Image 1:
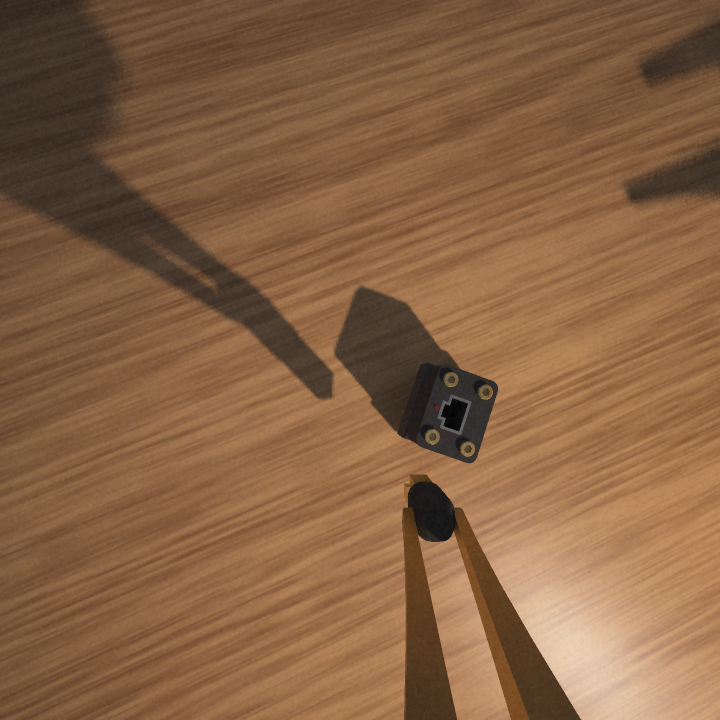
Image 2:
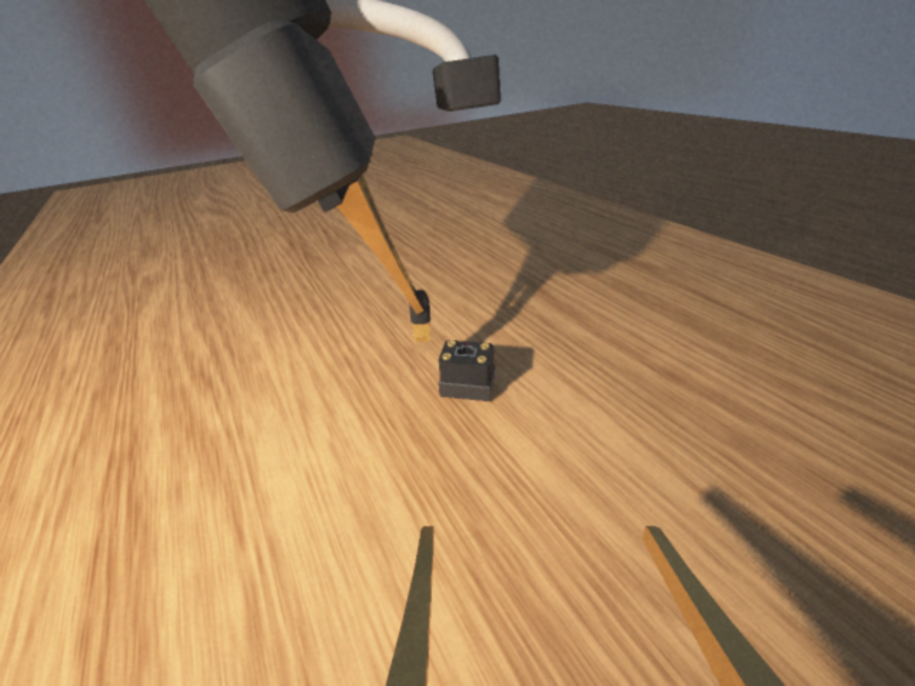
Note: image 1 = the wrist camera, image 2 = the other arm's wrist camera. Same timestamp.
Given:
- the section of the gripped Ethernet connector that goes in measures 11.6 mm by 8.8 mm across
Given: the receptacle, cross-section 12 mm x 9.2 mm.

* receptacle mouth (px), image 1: [455, 414]
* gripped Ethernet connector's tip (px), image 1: [418, 489]
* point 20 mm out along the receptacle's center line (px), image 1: [476, 420]
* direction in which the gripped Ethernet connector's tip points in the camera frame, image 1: [0.00, 0.09, 1.00]
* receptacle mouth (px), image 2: [465, 351]
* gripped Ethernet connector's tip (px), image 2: [422, 339]
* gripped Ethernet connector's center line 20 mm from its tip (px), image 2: [420, 314]
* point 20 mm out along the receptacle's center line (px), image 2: [464, 327]
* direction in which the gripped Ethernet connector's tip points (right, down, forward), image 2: [0.03, 0.87, 0.50]
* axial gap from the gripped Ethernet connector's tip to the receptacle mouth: 2.8 mm
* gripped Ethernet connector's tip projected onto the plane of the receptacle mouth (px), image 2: [422, 342]
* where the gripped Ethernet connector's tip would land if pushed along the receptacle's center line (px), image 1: [416, 487]
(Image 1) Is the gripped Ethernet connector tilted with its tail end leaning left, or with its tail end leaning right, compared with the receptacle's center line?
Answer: left
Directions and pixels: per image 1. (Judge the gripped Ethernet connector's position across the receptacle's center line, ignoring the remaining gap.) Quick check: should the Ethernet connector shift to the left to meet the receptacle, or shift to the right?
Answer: It should shift to the right.
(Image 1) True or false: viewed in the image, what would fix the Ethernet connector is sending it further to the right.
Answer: True
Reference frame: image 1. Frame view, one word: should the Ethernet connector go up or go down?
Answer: up
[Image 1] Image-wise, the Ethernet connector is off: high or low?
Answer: Low
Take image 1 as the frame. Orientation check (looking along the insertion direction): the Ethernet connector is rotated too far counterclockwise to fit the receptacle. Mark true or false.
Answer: True
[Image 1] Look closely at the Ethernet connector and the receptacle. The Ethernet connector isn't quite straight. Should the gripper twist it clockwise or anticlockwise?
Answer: clockwise
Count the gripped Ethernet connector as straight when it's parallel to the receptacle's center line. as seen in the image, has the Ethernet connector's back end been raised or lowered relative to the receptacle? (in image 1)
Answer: it's been raised.
